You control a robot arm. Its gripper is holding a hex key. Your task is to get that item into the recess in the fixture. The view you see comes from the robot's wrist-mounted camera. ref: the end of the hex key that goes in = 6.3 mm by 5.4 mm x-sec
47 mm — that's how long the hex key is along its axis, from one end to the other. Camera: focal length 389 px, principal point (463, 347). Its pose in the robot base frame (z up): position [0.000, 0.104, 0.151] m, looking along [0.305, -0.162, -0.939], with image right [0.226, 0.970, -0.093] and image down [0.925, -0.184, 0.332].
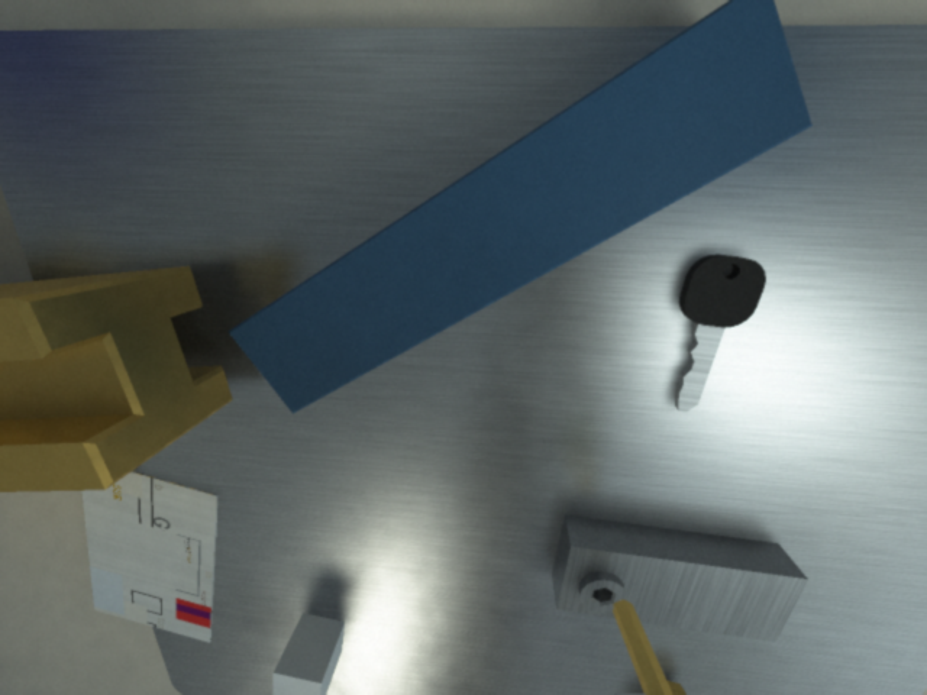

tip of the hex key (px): (622, 606)
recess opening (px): (603, 597)
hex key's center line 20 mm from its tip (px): (652, 679)
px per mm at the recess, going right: 3.2
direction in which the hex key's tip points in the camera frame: [0.02, -0.26, 0.97]
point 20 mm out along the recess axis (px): (621, 665)
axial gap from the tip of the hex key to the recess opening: 6.9 mm
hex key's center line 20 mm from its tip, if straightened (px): (645, 683)
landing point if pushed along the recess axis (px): (615, 585)
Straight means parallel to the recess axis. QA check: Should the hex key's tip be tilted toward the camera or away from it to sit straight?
The tip should be tilted 3° toward the camera.
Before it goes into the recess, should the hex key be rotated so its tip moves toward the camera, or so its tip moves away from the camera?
It should be rotated so its tip moves toward the camera.
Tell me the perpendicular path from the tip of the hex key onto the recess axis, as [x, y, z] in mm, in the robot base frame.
[4.4, -4.3, 0.0]
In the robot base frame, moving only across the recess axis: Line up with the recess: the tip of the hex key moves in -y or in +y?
-y
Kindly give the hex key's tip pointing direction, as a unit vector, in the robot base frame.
[0.06, -0.09, -0.99]
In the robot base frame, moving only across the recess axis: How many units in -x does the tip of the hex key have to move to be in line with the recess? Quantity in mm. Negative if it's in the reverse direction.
-4.4
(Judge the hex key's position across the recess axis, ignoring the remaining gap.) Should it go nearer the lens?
No
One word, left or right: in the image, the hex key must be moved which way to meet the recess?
left
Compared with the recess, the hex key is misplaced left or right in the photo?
Right
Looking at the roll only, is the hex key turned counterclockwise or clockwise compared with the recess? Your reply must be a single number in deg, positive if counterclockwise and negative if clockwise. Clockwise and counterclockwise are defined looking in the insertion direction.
+4
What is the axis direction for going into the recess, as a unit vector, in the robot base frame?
[0.00, 0.00, -1.00]
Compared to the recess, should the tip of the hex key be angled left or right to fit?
Right.
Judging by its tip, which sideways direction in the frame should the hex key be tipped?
Right
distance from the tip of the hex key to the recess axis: 6.2 mm
